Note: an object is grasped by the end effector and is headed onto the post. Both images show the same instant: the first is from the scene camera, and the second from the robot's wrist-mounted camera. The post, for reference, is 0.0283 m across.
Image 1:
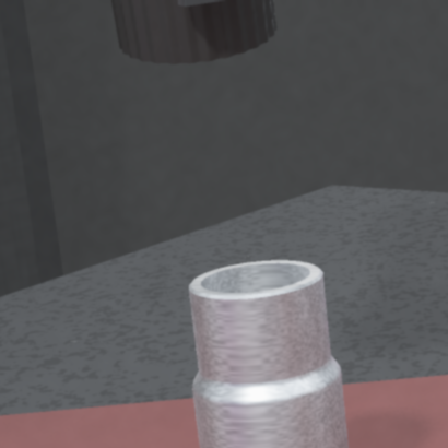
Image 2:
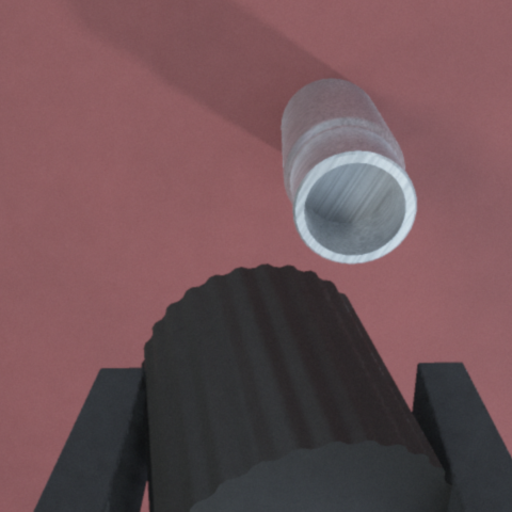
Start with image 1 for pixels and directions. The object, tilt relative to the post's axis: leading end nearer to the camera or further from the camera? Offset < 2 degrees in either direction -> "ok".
further
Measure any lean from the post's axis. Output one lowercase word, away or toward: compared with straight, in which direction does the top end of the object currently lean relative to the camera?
toward
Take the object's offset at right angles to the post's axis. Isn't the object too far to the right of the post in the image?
No
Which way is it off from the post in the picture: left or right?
Left
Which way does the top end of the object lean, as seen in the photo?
Left
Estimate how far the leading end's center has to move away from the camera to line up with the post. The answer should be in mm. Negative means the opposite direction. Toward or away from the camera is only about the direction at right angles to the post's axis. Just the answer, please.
-21
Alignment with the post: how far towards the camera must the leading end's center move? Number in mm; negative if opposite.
21
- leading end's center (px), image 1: (198, 35)
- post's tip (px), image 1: (255, 277)
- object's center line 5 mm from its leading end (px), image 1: (195, 13)
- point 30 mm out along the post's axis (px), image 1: (240, 137)
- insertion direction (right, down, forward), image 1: [0.08, 0.96, 0.25]
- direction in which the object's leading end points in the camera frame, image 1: [0.07, 0.88, 0.48]
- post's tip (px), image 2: (355, 210)
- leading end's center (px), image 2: (254, 356)
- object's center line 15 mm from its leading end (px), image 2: (277, 434)
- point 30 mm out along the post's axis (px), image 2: (375, 279)
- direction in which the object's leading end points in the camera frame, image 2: [-0.23, -0.46, 0.86]
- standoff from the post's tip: 50 mm
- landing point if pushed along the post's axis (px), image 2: (260, 218)
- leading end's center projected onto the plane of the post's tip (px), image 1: (224, 257)
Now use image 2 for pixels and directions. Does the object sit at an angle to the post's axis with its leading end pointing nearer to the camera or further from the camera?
nearer
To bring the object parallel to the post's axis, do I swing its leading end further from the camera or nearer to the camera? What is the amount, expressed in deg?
6 degrees further
